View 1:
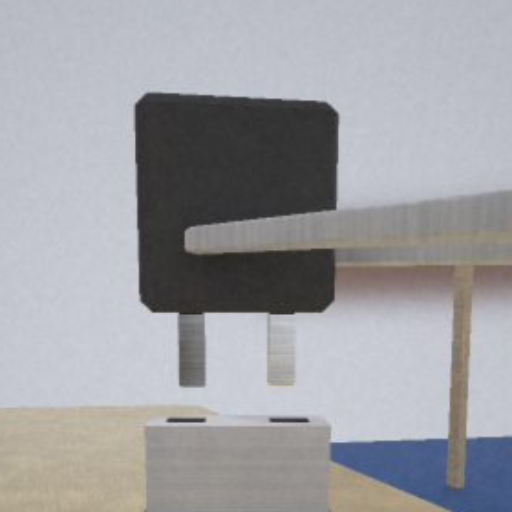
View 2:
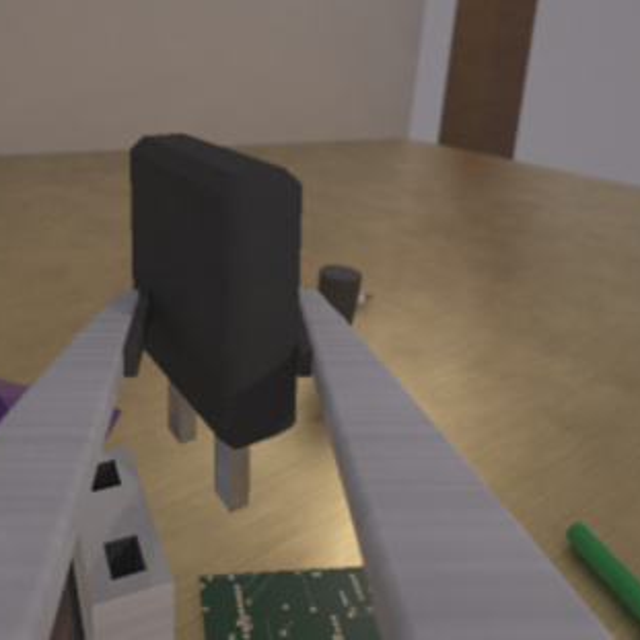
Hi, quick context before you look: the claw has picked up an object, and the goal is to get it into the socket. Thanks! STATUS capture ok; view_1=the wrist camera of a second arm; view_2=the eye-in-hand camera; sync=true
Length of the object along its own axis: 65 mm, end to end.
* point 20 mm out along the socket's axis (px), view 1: [237, 325]
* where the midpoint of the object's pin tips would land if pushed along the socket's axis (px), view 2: [204, 488]
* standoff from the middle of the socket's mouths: 5.2 mm
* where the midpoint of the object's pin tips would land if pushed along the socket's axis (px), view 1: [236, 406]
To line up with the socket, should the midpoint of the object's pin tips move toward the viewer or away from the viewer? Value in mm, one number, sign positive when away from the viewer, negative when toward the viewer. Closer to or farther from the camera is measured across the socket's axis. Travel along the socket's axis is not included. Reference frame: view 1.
-18.6
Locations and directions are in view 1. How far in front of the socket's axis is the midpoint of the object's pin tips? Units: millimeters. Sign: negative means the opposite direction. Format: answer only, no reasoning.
-18.6
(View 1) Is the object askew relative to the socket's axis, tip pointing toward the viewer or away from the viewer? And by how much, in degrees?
away, 0.2°
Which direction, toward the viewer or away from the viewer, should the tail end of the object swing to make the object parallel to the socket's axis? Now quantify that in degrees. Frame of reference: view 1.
away, 0.2°
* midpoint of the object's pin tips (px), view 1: [236, 385]
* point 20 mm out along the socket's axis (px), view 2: [110, 418]
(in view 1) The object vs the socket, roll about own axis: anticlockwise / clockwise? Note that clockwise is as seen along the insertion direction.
anticlockwise
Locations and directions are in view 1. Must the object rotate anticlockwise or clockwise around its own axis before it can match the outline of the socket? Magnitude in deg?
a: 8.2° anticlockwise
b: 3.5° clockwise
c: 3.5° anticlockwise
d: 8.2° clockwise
d
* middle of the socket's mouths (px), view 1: [237, 420]
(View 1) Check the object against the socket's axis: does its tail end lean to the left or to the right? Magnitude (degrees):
left, 0.1°
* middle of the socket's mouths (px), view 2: [113, 512]
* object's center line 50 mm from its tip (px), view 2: [205, 227]
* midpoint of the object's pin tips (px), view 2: [205, 465]
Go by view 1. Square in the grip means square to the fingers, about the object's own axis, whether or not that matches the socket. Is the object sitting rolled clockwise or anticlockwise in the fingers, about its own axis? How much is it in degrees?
anticlockwise, 27.8°
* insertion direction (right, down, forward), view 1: [0.00, 0.99, 0.15]
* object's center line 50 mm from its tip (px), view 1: [236, 172]
